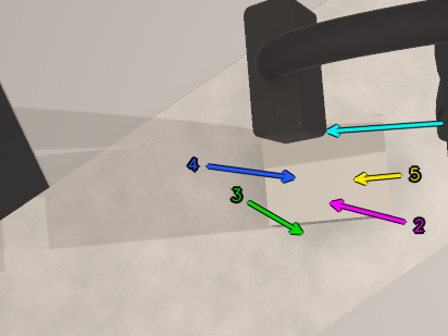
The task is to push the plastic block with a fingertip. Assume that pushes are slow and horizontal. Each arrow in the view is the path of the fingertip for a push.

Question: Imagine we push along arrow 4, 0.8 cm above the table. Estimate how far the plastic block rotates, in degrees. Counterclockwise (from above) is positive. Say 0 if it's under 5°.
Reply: 0
